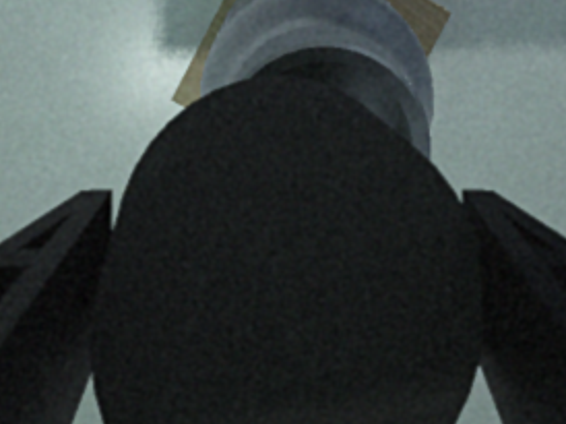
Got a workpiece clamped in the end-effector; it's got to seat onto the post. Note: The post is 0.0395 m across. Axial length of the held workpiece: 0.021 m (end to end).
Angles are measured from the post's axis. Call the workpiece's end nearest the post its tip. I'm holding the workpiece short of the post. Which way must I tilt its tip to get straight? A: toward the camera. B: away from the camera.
A

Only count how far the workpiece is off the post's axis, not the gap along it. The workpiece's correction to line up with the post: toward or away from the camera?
Toward

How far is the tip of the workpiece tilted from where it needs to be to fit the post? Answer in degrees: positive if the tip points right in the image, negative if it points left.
-10°

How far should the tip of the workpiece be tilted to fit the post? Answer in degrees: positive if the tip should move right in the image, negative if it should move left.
+10°

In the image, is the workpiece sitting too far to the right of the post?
No

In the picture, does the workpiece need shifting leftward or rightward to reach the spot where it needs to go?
It needs shifting rightward.

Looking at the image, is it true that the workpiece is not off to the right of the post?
Yes
